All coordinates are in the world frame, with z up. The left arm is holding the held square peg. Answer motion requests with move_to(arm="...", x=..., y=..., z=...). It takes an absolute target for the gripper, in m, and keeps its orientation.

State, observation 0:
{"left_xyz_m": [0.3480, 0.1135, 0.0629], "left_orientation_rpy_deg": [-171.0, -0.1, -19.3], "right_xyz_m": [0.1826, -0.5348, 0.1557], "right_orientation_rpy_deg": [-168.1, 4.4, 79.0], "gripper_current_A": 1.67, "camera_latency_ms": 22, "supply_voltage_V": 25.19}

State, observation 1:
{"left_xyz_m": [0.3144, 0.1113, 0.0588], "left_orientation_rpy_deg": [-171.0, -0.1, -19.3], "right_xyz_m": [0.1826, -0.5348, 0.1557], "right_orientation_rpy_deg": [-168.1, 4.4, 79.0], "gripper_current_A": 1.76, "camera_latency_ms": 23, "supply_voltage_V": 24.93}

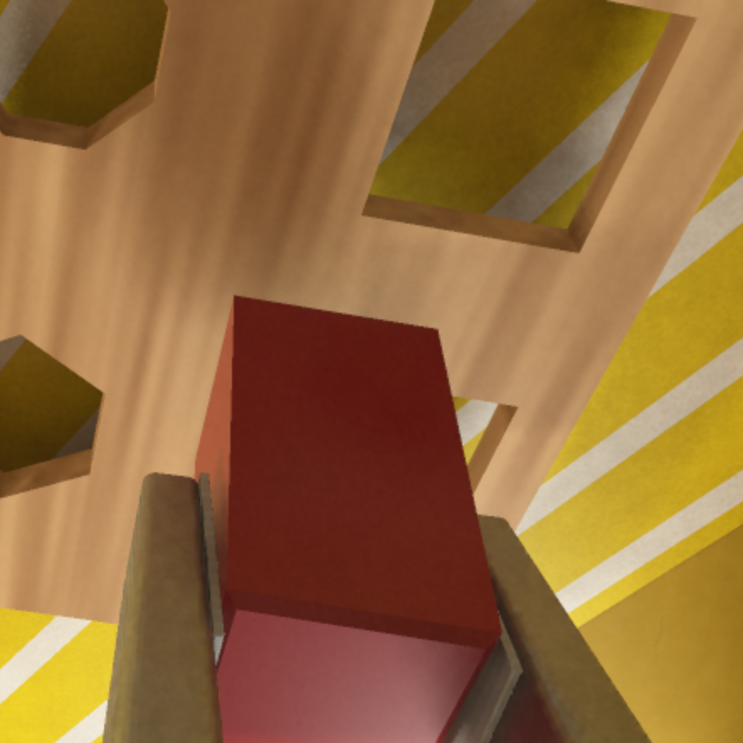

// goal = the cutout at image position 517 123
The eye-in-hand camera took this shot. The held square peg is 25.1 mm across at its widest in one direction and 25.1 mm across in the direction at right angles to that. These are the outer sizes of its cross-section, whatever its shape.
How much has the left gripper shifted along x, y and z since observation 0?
[-0.0336, -0.0022, -0.0041]
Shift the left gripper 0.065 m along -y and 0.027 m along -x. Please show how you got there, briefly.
Now at [0.3144, 0.1113, 0.0588]
Move by [-0.0270, -0.0650, 0.0000]
x: 0.3144 - 0.0270 = 0.2874
y: 0.1113 - 0.0650 = 0.0463
z: 0.0588 + 0.0000 = 0.0588
=> move_to(arm="left", x=0.2874, y=0.0463, z=0.0588)
